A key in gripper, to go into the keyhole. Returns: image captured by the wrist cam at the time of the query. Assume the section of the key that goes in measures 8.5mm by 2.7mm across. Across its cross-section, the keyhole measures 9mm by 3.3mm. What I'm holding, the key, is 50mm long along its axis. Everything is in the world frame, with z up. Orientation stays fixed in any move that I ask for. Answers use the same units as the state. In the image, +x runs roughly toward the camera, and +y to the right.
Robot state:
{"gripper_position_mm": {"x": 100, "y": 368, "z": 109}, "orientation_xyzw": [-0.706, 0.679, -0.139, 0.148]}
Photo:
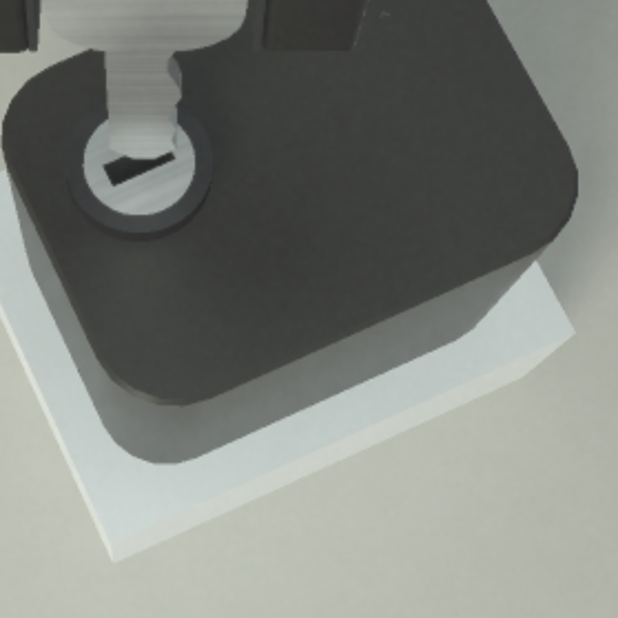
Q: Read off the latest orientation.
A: [-0.706, 0.679, -0.139, 0.148]
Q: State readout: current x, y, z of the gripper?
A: {"x": 100, "y": 368, "z": 109}
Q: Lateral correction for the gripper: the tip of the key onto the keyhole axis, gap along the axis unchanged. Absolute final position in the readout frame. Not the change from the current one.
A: {"x": 100, "y": 367, "z": 109}
